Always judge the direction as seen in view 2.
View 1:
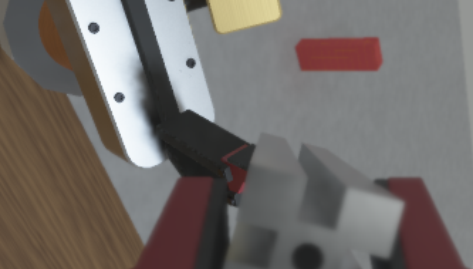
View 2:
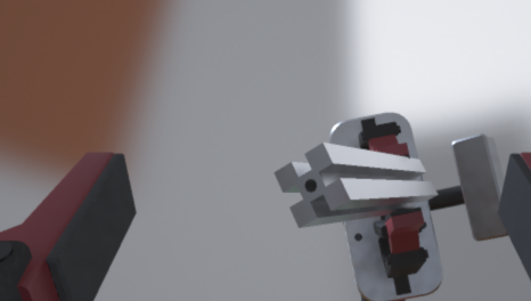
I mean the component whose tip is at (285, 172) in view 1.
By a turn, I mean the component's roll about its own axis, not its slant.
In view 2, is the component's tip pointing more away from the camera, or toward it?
Toward
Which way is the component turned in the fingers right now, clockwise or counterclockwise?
Counterclockwise
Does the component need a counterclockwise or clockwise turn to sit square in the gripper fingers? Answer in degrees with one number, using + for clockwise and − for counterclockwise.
14.5
